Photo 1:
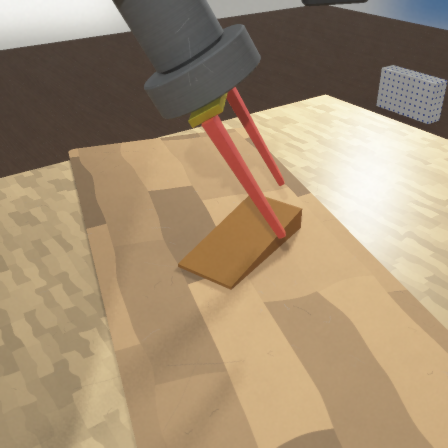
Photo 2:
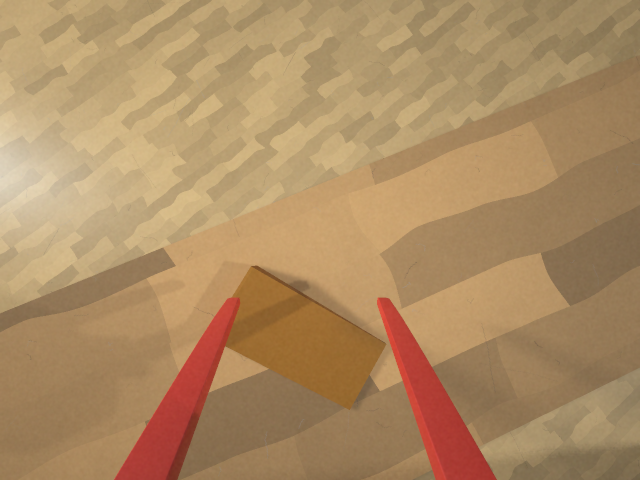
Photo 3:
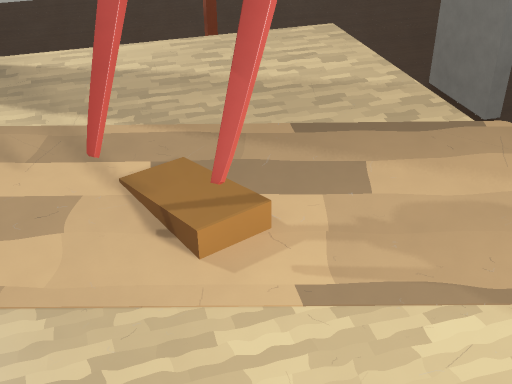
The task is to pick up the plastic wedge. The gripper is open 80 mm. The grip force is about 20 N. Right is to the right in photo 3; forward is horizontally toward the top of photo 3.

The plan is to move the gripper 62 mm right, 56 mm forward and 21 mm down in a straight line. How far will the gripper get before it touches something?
All the way
